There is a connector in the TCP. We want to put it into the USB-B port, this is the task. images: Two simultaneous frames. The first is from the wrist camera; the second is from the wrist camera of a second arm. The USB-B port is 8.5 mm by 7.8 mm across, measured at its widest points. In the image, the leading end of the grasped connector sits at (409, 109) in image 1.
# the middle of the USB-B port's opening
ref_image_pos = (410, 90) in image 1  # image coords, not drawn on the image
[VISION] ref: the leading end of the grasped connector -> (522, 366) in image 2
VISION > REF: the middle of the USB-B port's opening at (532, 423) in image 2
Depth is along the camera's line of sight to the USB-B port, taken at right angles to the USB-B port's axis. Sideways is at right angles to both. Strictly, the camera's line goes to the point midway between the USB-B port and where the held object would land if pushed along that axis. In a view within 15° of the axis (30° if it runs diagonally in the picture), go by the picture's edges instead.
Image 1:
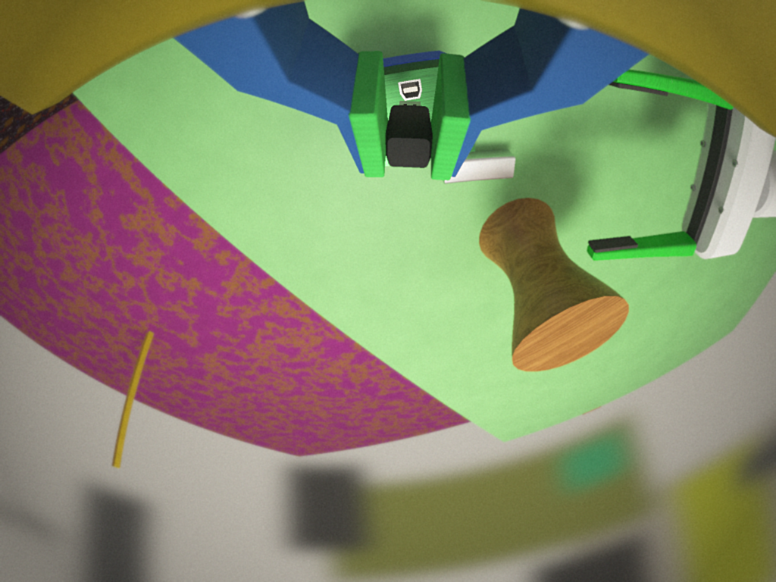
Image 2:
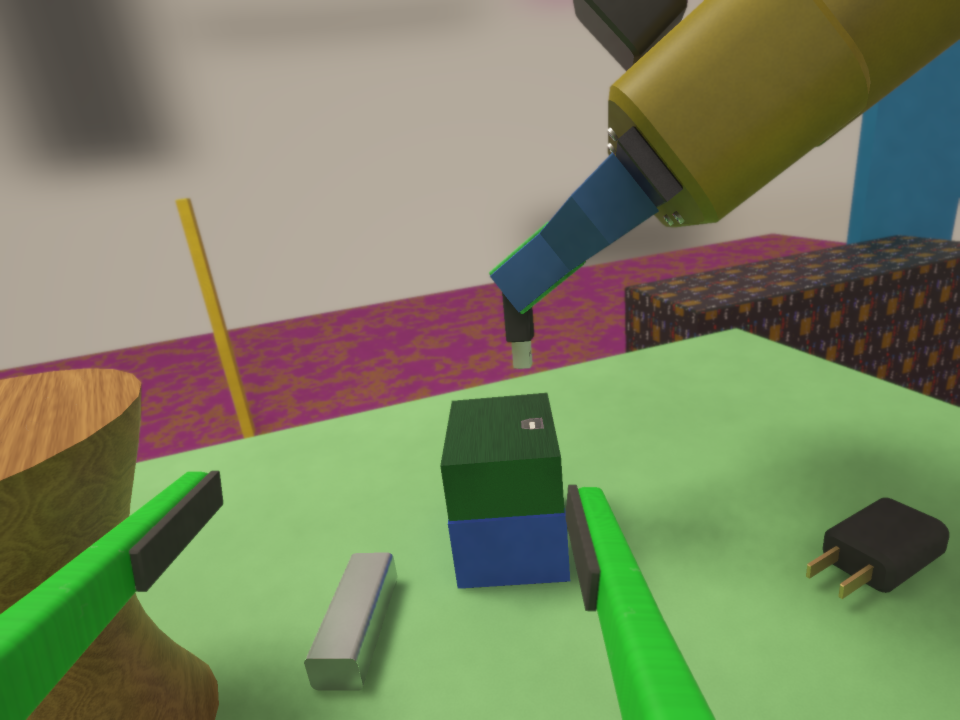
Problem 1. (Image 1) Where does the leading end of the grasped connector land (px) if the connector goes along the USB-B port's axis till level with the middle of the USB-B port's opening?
(401, 95)
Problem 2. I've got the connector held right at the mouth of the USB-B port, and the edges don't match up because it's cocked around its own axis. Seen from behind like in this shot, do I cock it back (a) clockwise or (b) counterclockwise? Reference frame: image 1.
b
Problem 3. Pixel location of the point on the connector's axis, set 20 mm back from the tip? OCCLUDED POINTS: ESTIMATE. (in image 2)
(519, 320)
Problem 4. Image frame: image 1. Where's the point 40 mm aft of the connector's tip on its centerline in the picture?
(408, 149)
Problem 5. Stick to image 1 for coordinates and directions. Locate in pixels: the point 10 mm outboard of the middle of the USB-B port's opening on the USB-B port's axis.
(414, 94)
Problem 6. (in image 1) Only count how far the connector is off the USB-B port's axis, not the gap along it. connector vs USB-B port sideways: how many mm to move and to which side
5.0 mm, right
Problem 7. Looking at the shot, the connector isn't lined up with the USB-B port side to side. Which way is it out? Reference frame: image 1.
Left
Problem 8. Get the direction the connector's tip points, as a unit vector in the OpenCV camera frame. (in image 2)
[0.09, 0.98, 0.20]
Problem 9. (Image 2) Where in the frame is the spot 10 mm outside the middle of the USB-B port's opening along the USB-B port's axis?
(530, 403)
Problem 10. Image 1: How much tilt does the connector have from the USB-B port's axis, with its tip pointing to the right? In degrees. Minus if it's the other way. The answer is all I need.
8
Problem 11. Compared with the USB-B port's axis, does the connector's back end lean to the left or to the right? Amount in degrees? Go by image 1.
Left, 8 deg
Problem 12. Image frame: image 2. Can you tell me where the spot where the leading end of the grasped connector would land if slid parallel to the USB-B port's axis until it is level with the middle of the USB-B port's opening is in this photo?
(527, 419)
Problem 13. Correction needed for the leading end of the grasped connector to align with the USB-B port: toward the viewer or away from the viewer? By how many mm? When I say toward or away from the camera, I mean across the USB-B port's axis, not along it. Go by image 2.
Toward, 4.6 mm
